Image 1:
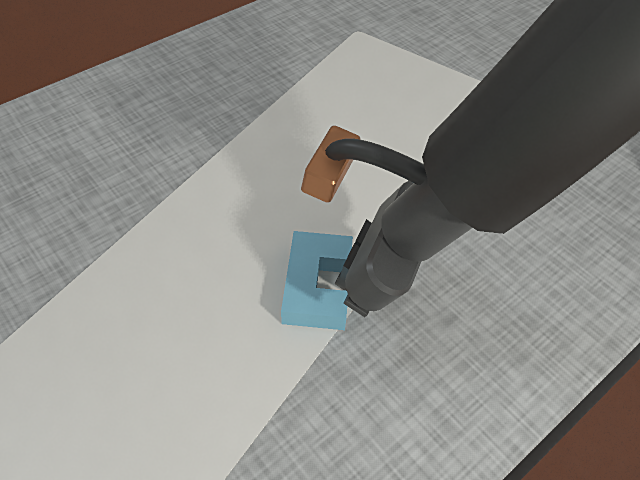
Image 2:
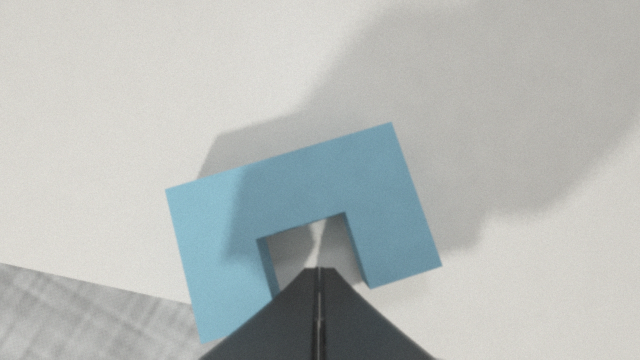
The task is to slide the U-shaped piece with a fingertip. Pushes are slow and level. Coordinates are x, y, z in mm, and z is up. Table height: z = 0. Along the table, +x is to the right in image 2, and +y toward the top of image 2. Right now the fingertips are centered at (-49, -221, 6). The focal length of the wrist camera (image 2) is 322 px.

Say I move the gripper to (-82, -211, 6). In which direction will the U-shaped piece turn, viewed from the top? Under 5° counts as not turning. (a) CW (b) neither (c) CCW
a
